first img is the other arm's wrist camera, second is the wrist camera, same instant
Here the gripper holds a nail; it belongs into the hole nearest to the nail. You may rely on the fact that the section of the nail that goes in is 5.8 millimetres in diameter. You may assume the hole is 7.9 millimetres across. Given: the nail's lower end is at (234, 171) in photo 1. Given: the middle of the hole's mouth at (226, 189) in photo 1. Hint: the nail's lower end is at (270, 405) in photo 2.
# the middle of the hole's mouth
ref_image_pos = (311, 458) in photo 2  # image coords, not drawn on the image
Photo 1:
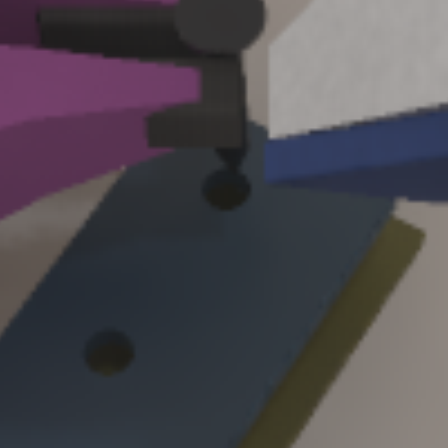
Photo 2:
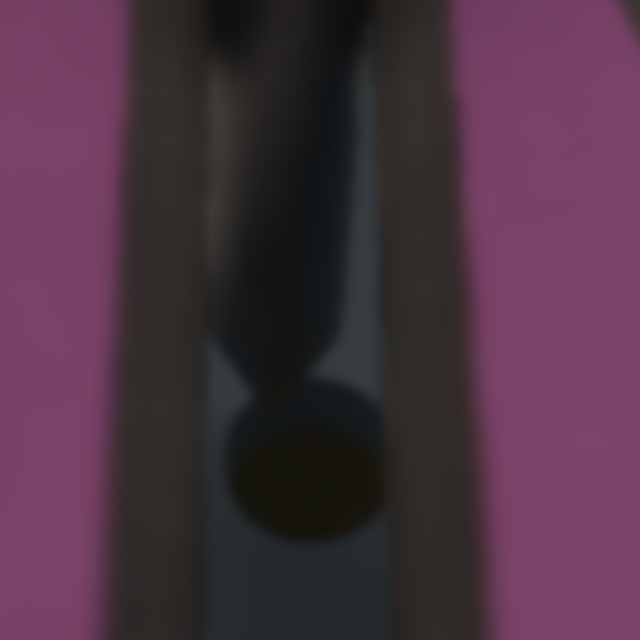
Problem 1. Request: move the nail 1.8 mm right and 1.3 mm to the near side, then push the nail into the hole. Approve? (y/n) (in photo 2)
Yes. It's already straight, so go ahead.
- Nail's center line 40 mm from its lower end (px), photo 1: (221, 30)
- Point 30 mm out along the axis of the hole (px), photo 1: (220, 83)
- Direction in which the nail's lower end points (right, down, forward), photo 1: [0.03, 0.40, 0.92]
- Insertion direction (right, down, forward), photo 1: [0.01, 0.43, 0.90]
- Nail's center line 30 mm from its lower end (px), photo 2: (288, 32)
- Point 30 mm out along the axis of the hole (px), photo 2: (310, 85)
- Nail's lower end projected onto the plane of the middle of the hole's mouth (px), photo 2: (270, 431)
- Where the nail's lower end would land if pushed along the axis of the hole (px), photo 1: (234, 179)
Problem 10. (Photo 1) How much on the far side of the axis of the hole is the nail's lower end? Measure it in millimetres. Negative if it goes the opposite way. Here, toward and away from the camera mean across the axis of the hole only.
1.7
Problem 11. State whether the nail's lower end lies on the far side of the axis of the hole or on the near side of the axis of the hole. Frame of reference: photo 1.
Far side
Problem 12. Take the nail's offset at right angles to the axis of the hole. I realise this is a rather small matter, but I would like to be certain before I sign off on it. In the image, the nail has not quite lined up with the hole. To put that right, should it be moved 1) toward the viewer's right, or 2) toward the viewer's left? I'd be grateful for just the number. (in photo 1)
2
